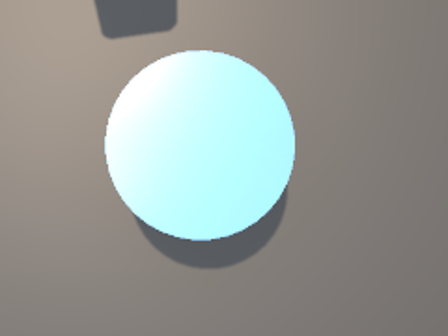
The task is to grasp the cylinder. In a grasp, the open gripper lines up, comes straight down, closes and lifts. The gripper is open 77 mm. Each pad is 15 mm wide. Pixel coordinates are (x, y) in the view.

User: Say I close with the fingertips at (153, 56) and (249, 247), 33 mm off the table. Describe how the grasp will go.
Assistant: It's held firmly, and lifts cleanly.
